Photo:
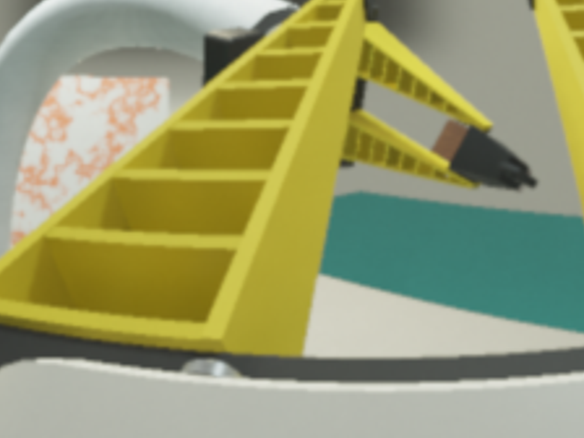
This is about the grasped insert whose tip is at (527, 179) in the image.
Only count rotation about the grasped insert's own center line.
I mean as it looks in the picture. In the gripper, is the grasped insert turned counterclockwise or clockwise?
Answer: Clockwise
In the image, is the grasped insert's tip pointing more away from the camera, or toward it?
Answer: Toward
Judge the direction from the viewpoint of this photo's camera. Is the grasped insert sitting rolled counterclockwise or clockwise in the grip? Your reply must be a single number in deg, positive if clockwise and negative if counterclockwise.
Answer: +27.2
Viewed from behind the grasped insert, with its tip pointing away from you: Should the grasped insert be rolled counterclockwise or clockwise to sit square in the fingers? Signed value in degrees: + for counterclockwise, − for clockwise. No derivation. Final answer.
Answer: -27.2
